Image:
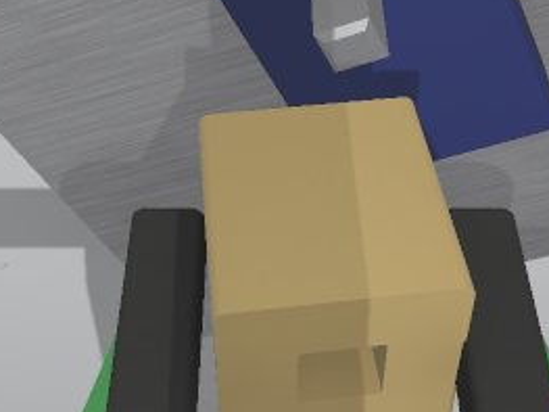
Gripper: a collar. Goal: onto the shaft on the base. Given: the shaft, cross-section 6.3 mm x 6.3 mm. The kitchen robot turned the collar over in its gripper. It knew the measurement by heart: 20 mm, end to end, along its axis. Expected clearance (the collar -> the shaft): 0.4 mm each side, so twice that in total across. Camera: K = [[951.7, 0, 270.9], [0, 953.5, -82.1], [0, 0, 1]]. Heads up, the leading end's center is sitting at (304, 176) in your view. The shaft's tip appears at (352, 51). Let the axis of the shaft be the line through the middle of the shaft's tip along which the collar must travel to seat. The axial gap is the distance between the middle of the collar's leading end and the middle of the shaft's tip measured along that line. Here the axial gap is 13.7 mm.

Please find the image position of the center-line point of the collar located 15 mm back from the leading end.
(330, 315)
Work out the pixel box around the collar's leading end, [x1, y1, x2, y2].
[197, 93, 413, 250]
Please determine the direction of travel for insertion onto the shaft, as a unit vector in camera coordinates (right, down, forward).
[0.00, -0.61, 0.79]
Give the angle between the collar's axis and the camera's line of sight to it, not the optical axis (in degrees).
51
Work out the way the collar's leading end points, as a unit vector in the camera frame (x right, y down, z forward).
[-0.12, -0.57, 0.82]
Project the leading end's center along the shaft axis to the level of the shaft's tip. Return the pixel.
(301, 72)
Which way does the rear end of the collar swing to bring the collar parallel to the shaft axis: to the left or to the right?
Left
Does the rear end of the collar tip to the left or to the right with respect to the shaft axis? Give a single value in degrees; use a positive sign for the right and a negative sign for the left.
7
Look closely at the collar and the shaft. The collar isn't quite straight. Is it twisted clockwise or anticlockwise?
clockwise
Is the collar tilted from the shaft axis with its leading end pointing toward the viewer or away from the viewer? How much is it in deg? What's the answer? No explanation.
2 degrees away
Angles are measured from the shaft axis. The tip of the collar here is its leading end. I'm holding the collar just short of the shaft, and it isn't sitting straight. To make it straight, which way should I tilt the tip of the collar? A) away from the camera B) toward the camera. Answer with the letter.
B
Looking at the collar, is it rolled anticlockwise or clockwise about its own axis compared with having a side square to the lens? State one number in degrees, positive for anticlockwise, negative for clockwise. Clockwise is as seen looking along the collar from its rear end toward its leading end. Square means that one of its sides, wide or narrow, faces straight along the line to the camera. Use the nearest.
-8
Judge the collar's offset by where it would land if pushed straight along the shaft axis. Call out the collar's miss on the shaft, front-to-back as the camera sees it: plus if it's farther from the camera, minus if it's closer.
+2.7 mm
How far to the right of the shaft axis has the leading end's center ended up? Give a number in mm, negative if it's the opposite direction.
-5.6
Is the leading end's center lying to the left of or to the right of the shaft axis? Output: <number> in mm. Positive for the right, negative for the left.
-5.6
